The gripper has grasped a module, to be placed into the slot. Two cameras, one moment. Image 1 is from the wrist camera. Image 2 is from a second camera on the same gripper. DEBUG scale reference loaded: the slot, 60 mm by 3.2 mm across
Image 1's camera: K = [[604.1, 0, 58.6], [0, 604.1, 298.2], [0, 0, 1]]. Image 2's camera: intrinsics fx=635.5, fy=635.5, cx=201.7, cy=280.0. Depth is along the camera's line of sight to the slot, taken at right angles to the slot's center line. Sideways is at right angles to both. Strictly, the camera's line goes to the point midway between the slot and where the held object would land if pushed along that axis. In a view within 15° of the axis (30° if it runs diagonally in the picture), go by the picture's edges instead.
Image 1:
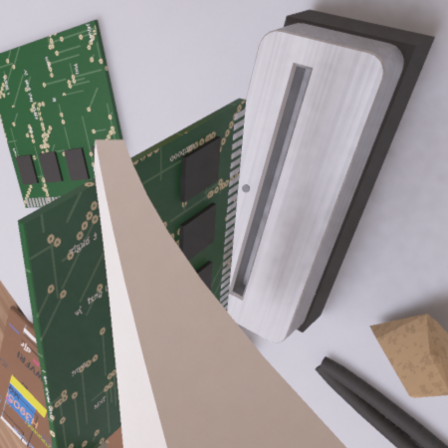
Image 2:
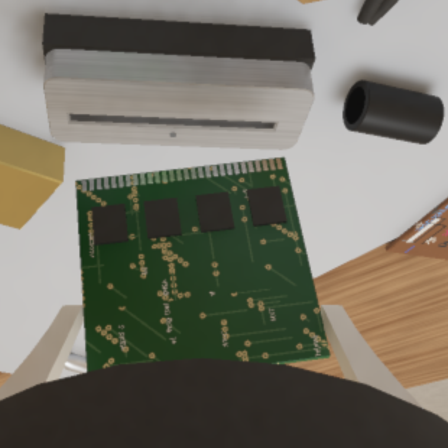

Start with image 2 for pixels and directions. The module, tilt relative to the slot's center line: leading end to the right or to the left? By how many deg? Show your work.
Leading end at [181, 169]
50 mm back along its center line: [205, 338]
If it were straight, that would be at [187, 339]
The difference has a component of 18.3 px to the right
At about 4.09 px/mm, that's 18.3 / 4.09 = 4.5 mm
Its back end leans asin(4.5 / 50) = 5° that way, so its leading end points to the left
So: left, 5°
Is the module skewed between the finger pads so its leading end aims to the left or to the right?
left
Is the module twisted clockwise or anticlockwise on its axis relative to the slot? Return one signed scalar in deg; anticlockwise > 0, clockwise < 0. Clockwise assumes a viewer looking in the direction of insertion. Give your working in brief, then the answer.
Across its leading end, its midline runs from [78, 181] to [281, 158]
Matched to the slot, that would run from [77, 174] to [279, 165]
So it's rolled about 7° anticlockwise
So: +7
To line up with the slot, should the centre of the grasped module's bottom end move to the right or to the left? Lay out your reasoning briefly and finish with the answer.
Leading end at [181, 169], slot at [174, 123]
Gap along the axis ≈ 17.8 mm
Pushed straight in, it lands at [179, 118]
Its miss has a component of 5.0 px to the right
Scale that way ≈ 3.44 px/mm
Offset = 5.0 / 3.44 = 1.5 mm
So: left
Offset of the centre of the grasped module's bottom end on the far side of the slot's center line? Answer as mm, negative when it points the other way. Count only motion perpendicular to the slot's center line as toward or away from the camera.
-1.9
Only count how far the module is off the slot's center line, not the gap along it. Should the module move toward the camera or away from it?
away
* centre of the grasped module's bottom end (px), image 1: [231, 228]
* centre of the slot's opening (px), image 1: [264, 195]
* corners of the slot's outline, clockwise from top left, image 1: [295, 66], [309, 70], [241, 297], [230, 292]
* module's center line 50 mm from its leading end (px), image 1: [78, 345]
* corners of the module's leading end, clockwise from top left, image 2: [78, 179], [281, 156], [281, 160], [79, 182]
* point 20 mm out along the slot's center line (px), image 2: [176, 180]
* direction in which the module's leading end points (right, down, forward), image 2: [-0.13, -0.90, 0.42]
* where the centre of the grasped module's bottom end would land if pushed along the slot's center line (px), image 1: [271, 203]
